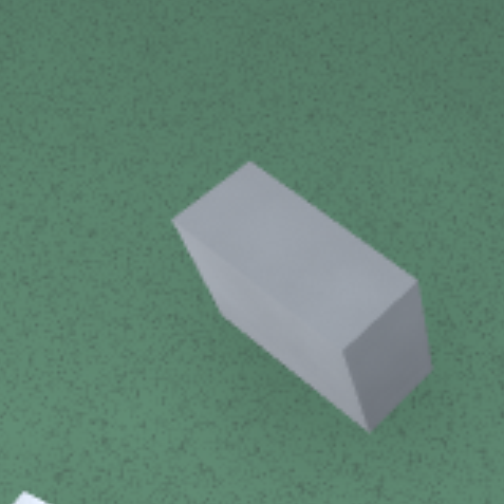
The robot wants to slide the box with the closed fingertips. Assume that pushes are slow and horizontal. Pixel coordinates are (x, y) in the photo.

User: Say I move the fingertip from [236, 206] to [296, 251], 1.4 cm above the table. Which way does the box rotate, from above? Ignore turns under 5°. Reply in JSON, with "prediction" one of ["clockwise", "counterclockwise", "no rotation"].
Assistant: {"prediction": "clockwise"}
